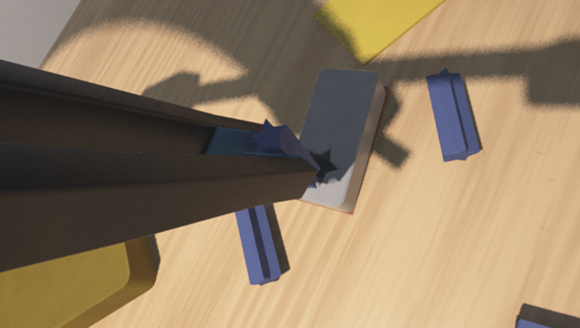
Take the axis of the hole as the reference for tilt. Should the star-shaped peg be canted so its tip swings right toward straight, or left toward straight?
Right
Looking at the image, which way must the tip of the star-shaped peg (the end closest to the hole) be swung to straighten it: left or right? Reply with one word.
right
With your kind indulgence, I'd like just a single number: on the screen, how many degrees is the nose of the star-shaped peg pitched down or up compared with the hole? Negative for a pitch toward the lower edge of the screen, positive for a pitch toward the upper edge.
-7°
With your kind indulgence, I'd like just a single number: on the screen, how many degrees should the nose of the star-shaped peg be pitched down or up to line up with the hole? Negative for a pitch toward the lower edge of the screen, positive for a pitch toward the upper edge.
+7°
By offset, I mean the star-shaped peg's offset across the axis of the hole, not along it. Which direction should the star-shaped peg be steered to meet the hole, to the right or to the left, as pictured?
It should be steered to the right.
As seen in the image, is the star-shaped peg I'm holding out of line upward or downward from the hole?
downward
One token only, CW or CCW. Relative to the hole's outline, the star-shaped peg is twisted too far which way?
CW
